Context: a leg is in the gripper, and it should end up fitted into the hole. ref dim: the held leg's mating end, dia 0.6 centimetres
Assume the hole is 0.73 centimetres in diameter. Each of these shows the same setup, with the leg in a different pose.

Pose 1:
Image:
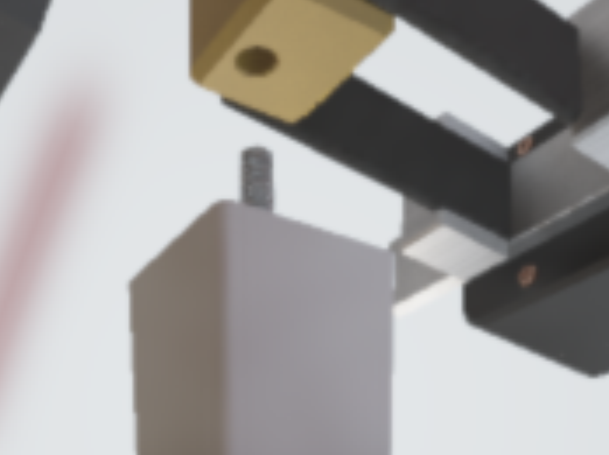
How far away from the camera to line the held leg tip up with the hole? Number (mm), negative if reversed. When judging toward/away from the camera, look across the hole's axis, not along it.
+0.1
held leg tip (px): [256, 155]
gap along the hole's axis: 19.5 mm

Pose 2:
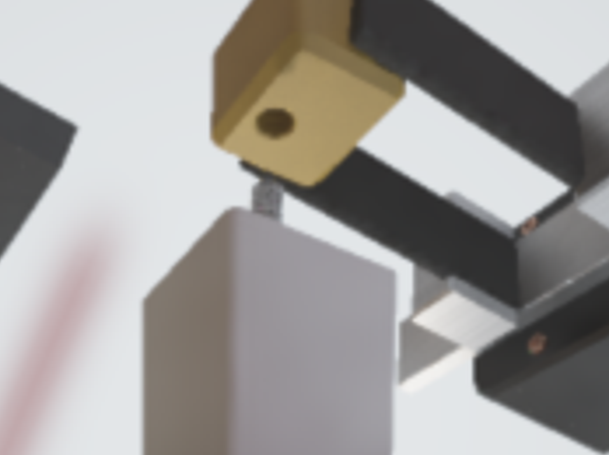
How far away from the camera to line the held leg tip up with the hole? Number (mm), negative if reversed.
-1.1
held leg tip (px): [267, 189]
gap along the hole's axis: 15.0 mm

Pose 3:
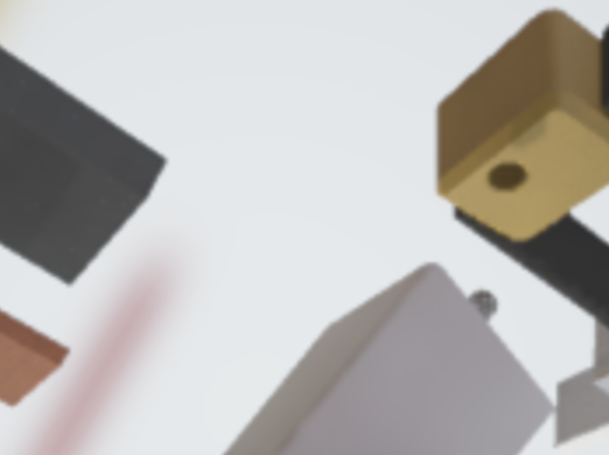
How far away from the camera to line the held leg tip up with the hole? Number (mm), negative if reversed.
-11.0
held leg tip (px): [485, 301]
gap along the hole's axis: 21.1 mm

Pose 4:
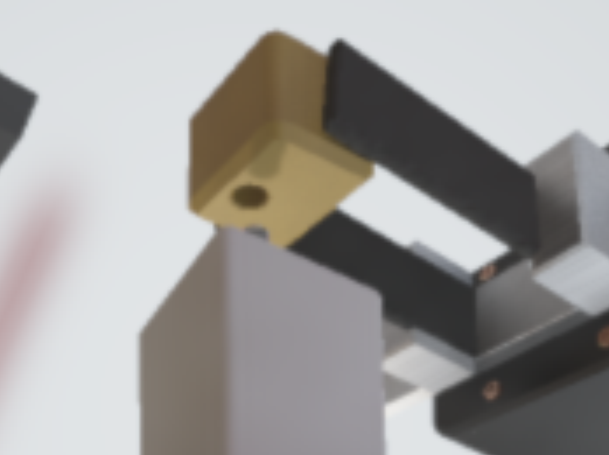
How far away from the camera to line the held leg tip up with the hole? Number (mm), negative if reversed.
-1.0
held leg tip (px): [254, 235]
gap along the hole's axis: 8.4 mm

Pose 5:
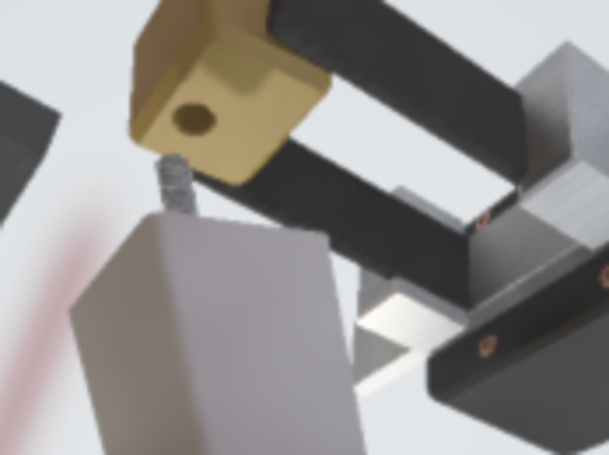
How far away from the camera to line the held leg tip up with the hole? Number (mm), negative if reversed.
+0.5
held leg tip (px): [170, 162]
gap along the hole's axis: 10.5 mm

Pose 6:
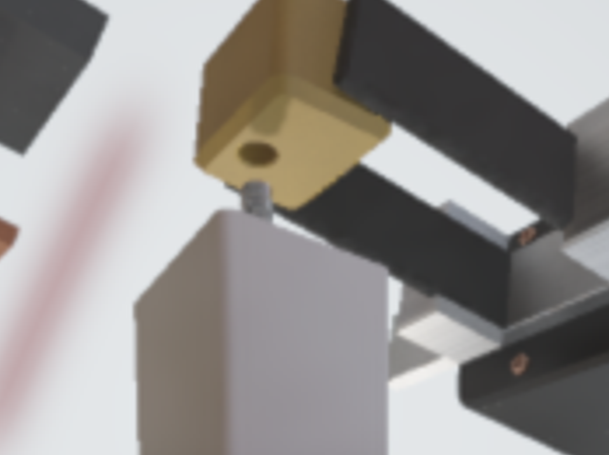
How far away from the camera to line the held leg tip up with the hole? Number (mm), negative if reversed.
+0.1
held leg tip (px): [255, 189]
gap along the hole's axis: 7.7 mm

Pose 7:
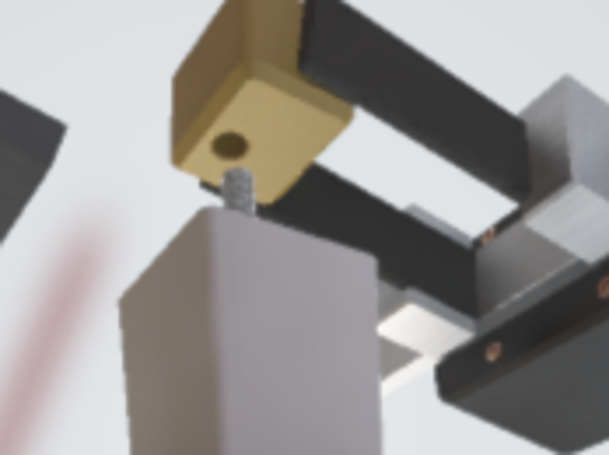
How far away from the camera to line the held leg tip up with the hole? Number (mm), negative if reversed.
+9.5
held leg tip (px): [237, 176]
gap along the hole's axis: 15.8 mm
